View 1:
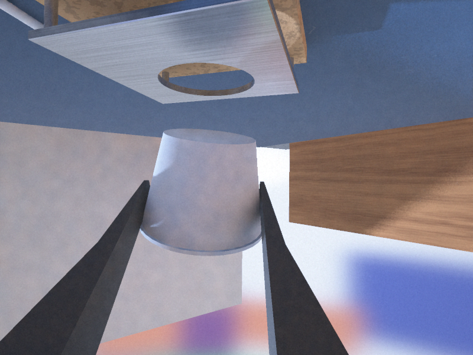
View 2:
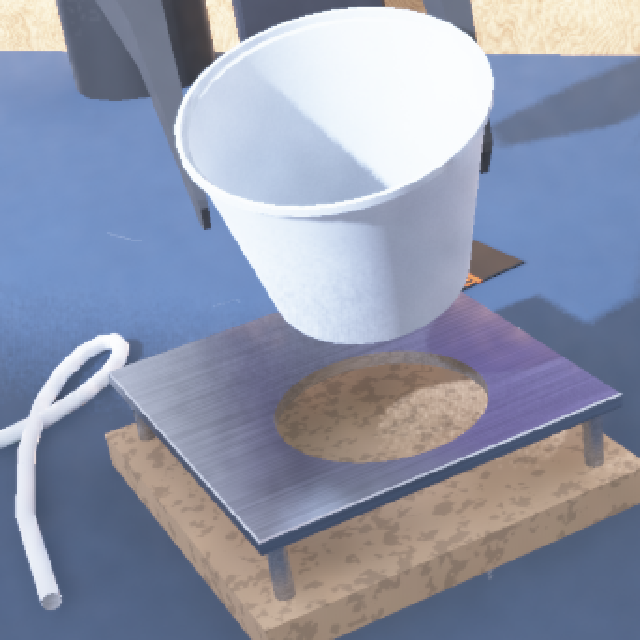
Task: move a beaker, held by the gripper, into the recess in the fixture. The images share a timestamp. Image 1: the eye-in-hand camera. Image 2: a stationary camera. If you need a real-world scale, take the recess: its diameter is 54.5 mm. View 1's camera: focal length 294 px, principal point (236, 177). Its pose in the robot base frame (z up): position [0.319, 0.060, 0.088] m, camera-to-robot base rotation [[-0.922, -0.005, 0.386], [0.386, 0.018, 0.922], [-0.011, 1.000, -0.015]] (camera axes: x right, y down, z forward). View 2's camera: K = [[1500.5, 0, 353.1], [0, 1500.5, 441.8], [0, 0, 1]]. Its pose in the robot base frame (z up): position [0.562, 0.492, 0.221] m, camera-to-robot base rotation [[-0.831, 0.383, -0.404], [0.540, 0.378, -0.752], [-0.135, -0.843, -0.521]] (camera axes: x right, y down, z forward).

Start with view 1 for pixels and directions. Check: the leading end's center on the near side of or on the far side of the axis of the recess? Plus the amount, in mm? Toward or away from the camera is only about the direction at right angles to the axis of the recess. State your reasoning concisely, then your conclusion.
View 1: leading end at (210, 135), recess at (206, 82)
View 2: leading end at (370, 272), recess at (380, 403)
Let g be the gap along the axis, d the offset away from view 1's camera, and s the offset to the right in view 1
s ≈ 2.3 mm
In view 1 it looks 27.3 mm out along the axis: 0.95 g + 0.32 d = 27.3
In view 2 it looks 32.4 mm out along the axis: 0.87 g - 0.5 d + 0.01 s = 32.4
Solving: g = 31.9 mm, d = -9.3 mm
Final answer: 9.3 mm to the near side
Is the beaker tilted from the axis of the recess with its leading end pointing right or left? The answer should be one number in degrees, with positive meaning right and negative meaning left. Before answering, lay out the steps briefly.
Leading end at (210, 135)
50 mm back along its center line: (203, 220)
If it were straight, that would be at (209, 228)
The difference has a component of 6.0 px left
At about 1.8 px/mm, that's 6.0 / 1.8 = 3.3 mm
Its rear end leans asin(3.3 / 50) = 4° that way, so its leading end points right
Final answer: 4
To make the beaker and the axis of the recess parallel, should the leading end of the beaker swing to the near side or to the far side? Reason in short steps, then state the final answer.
If it were straight, the beaker would be seen about 81° from end-on
It's seen about 98° from end-on
Its rear end leans 98 - 81 = 17° to the far side, so its leading end points to the near side
Final answer: Far side
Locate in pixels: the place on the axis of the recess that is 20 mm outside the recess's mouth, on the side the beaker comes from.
(206, 116)
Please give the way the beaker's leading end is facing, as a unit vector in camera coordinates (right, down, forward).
[0.11, -0.96, -0.27]
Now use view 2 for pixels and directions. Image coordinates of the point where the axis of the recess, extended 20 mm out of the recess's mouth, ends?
(370, 333)
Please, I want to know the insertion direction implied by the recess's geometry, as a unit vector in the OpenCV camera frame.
[0.14, 0.84, 0.52]
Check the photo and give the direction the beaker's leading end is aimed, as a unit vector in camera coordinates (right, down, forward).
[0.17, 0.65, 0.74]
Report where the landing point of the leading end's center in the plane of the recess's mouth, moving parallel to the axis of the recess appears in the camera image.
(386, 384)
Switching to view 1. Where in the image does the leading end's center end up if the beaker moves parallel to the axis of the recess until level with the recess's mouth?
(211, 76)
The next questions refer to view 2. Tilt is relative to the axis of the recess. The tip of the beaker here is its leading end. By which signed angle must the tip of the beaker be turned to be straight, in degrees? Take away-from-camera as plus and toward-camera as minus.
-17°
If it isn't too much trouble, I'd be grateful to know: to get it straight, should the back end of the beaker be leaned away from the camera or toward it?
Away
